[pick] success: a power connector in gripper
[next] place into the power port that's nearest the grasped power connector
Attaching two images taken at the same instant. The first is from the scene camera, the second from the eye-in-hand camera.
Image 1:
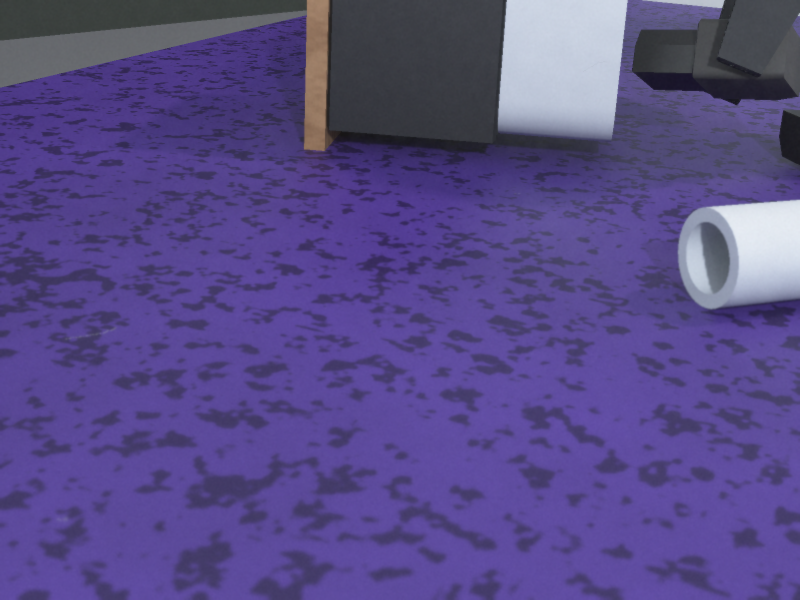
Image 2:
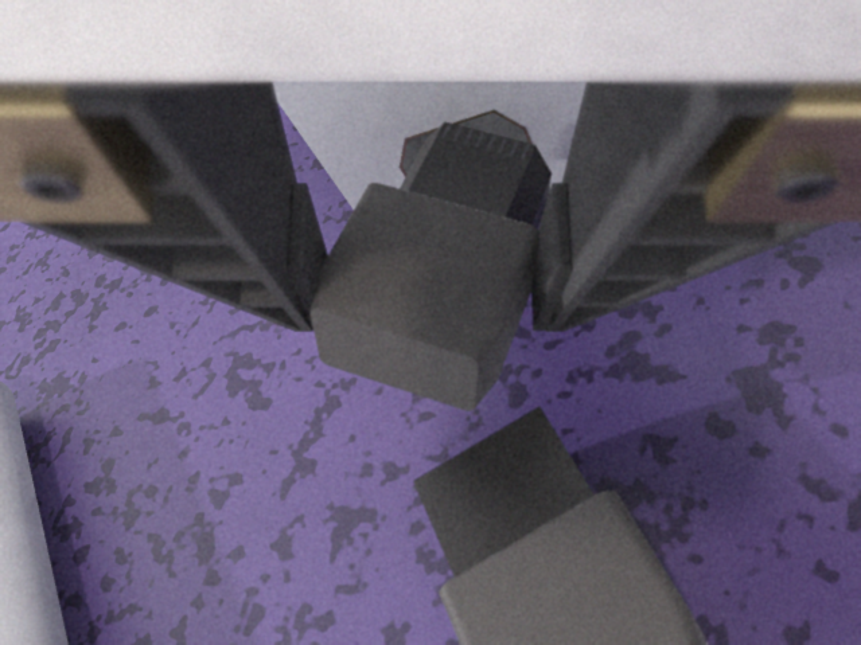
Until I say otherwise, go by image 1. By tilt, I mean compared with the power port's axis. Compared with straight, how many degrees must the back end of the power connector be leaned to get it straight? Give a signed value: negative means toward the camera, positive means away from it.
+20.3°
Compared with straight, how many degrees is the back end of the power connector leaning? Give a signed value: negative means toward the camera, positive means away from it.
-20.3°
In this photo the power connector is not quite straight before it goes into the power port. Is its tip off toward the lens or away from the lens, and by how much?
Away from the lens, 20.3°
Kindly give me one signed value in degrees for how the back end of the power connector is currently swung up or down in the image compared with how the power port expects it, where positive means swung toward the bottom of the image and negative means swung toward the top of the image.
-2.8°
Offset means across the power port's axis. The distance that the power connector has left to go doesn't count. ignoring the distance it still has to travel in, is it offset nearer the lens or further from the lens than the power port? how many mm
further from the lens, 4.8 mm
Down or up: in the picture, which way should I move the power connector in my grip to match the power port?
down
